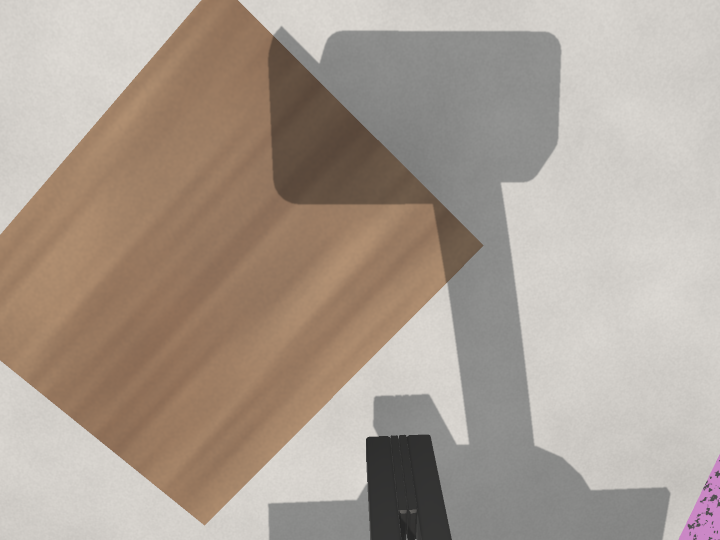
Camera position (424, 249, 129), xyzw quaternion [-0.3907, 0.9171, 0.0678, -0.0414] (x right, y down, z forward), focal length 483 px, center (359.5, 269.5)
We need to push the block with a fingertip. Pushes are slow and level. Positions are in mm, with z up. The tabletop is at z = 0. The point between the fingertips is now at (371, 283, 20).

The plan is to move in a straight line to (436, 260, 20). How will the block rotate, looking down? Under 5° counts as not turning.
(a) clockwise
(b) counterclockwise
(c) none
b
